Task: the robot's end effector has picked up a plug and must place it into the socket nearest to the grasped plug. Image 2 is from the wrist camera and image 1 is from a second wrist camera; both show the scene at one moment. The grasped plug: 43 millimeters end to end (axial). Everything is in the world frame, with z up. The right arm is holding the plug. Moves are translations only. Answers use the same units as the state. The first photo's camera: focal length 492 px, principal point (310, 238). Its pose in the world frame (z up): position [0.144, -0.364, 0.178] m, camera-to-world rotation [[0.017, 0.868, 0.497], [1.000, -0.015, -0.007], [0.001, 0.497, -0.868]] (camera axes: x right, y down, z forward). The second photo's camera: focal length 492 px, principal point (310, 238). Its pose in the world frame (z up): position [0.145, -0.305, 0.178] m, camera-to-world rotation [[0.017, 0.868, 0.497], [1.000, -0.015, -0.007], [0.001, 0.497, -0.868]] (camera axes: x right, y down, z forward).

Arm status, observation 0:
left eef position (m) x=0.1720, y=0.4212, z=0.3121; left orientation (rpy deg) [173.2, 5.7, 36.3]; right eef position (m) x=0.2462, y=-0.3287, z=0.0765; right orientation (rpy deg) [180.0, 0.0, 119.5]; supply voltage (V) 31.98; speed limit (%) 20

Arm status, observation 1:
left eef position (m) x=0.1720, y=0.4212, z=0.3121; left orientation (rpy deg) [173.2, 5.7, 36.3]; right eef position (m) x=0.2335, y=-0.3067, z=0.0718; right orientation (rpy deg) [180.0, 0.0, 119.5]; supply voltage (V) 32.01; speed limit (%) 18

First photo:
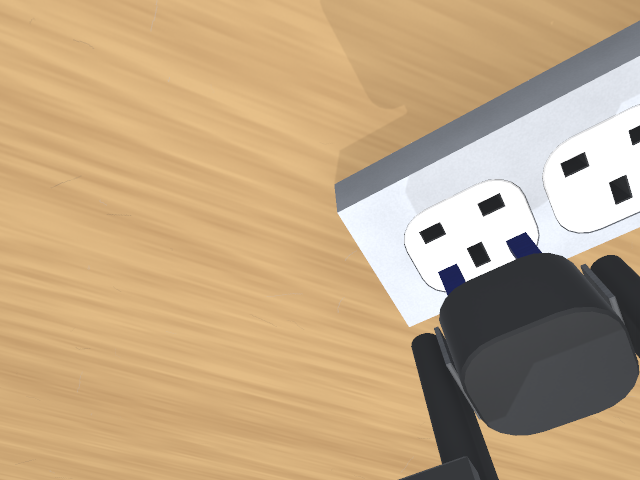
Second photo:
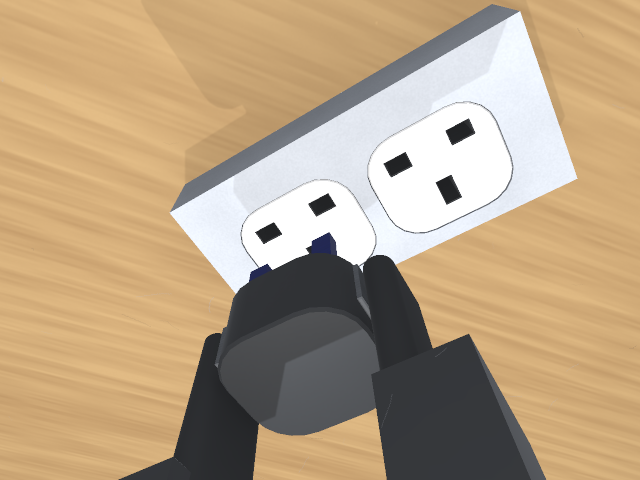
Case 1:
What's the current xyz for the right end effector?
x=0.2335, y=-0.3067, z=0.0718
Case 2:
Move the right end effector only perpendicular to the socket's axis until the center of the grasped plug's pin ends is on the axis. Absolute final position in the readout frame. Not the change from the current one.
x=0.2335, y=-0.3066, z=0.0718
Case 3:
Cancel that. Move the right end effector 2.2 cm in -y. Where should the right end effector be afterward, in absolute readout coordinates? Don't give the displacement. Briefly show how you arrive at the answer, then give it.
Now at x=0.2335, y=-0.3067, z=0.0718
Move by x=0.0000, y=-0.0220, z=0.0000
x: 0.2335 + 0.0000 = 0.2335
y: -0.3067 - 0.0220 = -0.3287
z: 0.0718 + 0.0000 = 0.0718
=> x=0.2335, y=-0.3287, z=0.0718
